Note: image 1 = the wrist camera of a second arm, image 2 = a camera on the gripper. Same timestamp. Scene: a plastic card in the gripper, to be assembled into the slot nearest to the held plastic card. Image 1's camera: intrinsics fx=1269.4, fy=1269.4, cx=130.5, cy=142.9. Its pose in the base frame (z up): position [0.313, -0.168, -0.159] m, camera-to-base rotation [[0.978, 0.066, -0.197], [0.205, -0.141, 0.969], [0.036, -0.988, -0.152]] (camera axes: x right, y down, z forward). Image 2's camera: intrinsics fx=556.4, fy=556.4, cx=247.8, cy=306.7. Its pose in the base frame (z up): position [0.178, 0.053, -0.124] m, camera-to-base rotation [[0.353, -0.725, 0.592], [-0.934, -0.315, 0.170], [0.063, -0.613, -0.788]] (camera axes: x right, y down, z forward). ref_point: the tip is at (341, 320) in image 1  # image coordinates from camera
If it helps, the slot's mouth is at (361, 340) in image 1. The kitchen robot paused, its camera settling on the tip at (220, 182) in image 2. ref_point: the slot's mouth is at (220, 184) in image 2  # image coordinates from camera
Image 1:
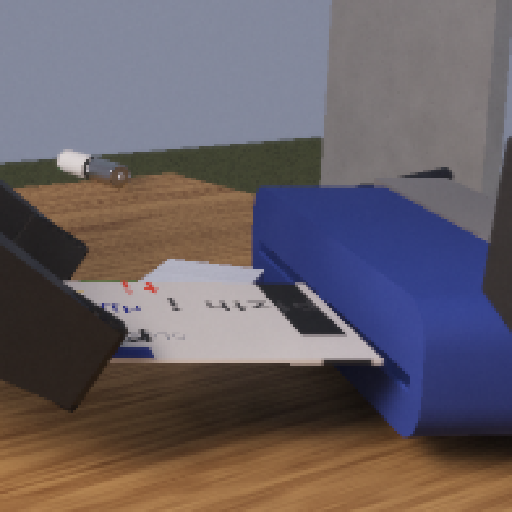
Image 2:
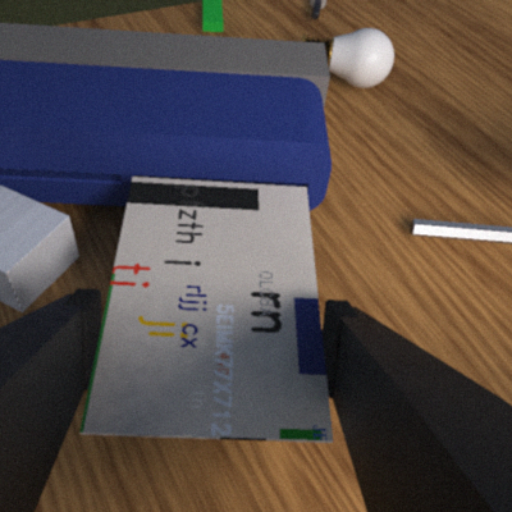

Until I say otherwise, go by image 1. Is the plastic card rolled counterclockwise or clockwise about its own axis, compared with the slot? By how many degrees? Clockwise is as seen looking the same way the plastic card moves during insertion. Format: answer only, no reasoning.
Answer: 1 deg clockwise

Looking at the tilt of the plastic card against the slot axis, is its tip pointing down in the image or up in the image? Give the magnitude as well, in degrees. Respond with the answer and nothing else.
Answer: 1 deg down

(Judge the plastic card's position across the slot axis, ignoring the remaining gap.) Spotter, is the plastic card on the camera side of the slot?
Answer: Yes

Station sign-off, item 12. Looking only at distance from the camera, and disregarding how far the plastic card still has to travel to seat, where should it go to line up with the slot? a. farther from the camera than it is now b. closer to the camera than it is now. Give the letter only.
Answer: a

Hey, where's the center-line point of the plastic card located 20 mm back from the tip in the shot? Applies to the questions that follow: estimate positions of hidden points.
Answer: (251, 319)

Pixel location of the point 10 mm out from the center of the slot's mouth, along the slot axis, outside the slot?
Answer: (316, 341)

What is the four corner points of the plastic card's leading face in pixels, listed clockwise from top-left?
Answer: (307, 285), (381, 357), (381, 361), (306, 289)

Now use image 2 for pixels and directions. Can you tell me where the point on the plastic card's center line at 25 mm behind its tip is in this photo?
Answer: (217, 238)

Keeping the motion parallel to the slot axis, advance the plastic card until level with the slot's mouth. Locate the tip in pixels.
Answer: (220, 172)

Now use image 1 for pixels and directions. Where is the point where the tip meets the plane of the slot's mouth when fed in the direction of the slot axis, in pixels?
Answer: (362, 320)
